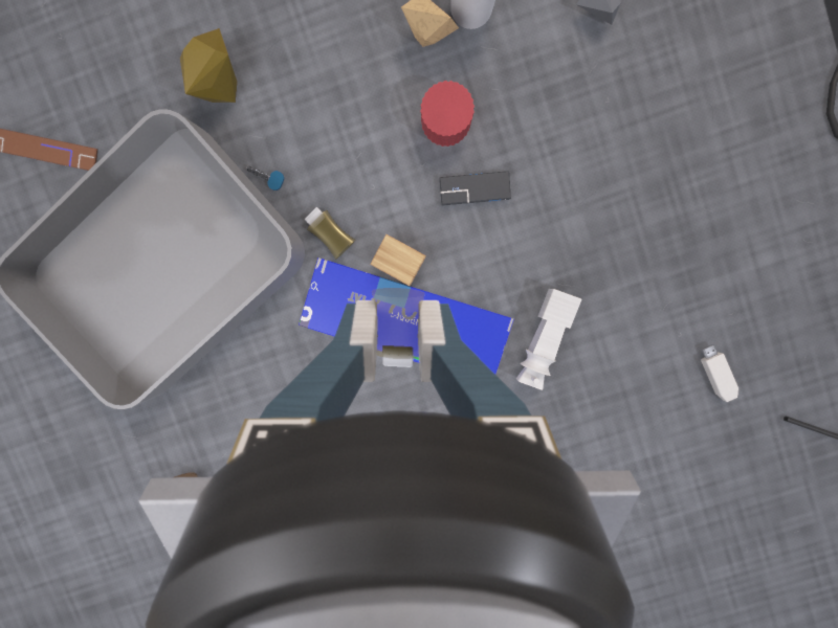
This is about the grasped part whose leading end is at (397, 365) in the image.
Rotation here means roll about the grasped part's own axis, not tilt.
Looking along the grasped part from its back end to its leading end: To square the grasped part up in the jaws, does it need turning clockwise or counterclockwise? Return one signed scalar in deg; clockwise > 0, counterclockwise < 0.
-5
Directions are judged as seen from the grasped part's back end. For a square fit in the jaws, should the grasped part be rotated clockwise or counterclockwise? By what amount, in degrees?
counterclockwise, 5°
